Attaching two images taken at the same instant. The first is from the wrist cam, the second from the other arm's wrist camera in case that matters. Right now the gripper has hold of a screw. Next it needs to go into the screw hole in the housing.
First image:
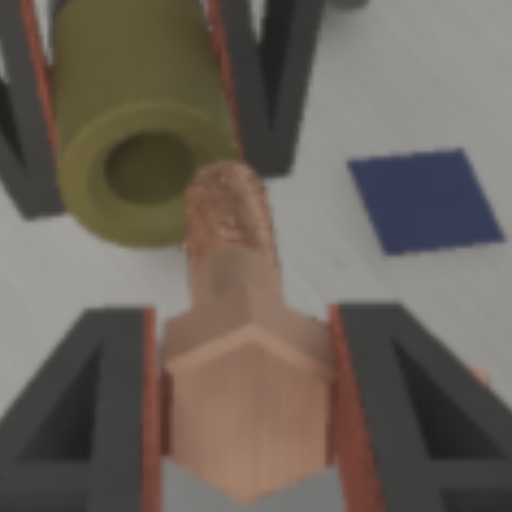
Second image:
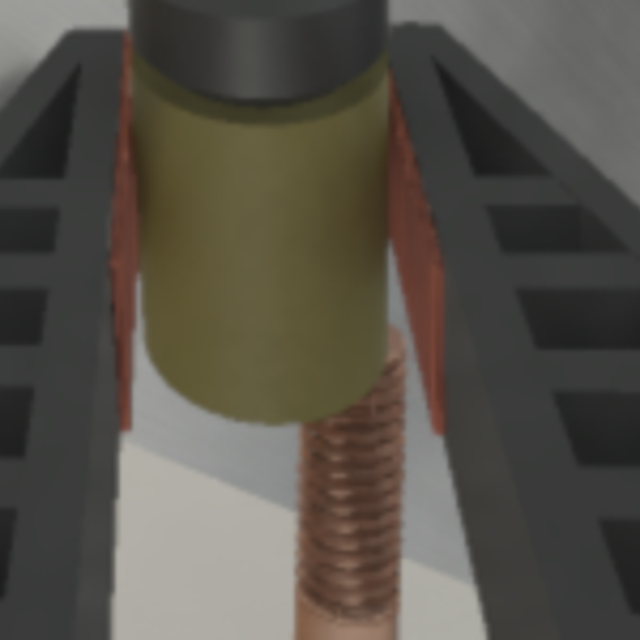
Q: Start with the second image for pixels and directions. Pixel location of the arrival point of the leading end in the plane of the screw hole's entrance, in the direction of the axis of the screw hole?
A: (354, 315)
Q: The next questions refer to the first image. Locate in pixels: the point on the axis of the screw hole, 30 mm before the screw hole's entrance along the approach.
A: (189, 417)
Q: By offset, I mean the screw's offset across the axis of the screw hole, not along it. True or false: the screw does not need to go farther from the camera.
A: True
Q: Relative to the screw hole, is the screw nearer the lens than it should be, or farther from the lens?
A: Farther
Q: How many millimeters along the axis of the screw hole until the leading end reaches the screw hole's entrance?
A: 1.6 mm
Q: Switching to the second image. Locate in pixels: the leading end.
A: (354, 333)
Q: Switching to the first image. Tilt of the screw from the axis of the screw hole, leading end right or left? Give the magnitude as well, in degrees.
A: right, 3°
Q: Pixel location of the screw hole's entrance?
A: (151, 180)
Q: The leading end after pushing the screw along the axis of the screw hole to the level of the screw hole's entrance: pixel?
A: (224, 188)
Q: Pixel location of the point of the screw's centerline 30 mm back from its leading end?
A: (242, 352)
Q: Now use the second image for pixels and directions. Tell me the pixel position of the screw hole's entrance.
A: (264, 336)
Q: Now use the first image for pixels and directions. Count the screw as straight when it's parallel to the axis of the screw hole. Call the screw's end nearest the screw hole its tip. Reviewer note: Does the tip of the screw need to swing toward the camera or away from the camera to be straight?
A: The tip needs to swing 17° toward the camera.
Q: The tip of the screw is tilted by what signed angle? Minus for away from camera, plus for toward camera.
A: -17°
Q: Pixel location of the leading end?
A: (226, 198)
